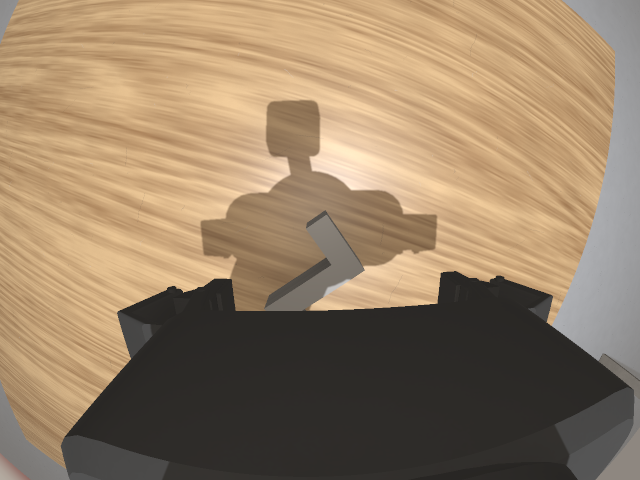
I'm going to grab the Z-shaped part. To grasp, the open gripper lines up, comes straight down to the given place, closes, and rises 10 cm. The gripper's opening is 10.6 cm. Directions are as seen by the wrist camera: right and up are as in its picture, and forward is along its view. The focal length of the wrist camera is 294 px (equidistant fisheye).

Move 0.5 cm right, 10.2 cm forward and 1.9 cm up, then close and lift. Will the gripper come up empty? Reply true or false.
false

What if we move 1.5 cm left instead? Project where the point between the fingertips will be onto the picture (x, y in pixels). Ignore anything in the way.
[309, 299]

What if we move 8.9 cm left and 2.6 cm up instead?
[171, 247]

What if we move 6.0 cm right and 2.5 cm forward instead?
[432, 288]

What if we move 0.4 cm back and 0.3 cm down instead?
[339, 306]
